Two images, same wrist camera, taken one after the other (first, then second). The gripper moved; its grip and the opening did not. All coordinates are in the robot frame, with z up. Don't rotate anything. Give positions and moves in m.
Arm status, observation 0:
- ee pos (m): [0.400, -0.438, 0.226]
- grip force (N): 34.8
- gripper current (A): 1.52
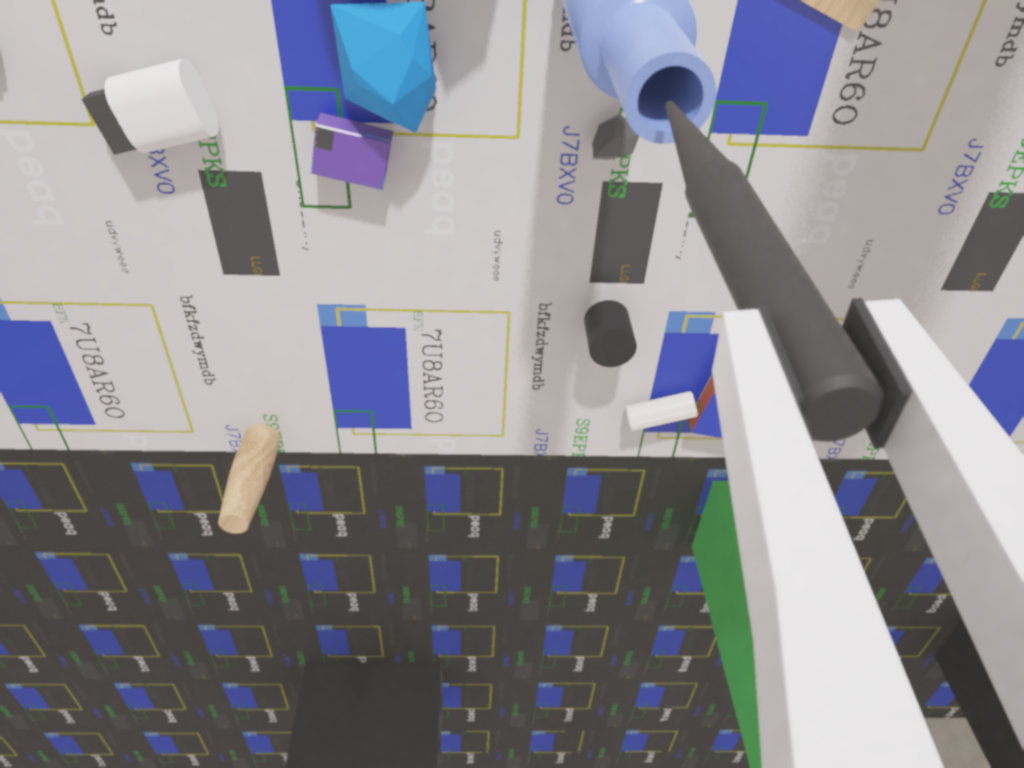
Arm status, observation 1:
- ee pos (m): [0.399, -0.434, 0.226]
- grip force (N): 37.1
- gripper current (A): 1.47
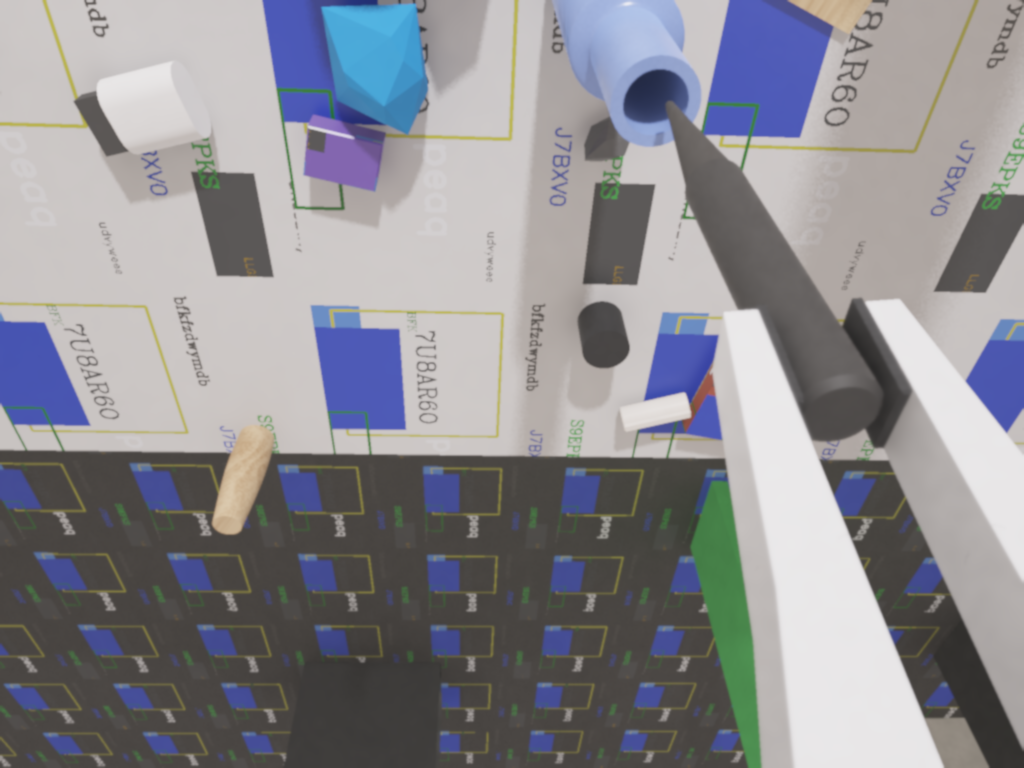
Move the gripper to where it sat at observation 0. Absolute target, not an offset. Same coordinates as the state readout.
[0.400, -0.438, 0.226]
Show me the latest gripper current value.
1.47 A
